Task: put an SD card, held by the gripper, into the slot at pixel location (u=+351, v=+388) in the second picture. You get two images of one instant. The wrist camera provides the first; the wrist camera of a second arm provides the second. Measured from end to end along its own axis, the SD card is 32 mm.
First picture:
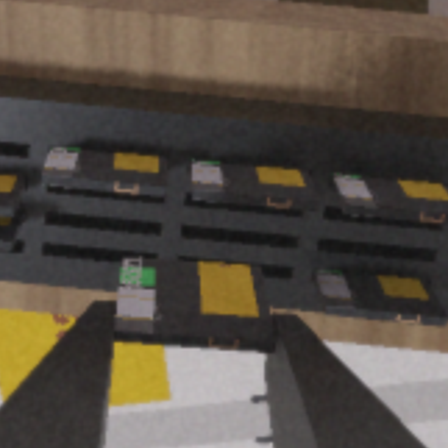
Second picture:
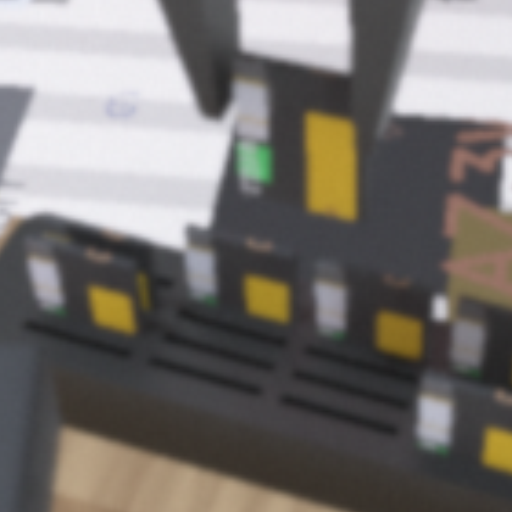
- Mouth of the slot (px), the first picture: (239, 236)
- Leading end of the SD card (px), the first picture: (190, 266)
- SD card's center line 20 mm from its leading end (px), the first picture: (192, 311)
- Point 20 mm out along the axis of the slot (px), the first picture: (245, 270)
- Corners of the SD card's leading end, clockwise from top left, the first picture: (122, 256), (260, 265), (258, 277), (121, 267)
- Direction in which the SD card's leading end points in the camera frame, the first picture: [0.07, -0.45, 0.89]
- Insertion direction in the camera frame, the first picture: [0.07, -0.45, 0.89]
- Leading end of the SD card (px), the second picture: (304, 204)
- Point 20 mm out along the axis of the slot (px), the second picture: (351, 321)
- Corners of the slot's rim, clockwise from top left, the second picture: (296, 368), (411, 400), (407, 410), (291, 377)
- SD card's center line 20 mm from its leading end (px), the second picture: (302, 120)
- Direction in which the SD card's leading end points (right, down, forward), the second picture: [0.03, 0.63, 0.78]
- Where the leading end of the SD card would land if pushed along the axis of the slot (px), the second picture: (308, 348)
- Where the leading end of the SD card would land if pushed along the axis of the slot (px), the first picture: (187, 198)
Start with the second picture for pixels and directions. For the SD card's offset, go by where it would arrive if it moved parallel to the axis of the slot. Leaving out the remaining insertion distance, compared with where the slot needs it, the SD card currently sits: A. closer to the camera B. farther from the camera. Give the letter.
B
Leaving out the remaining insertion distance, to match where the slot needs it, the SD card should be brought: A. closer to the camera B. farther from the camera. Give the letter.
A
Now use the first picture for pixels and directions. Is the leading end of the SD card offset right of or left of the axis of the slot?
Left
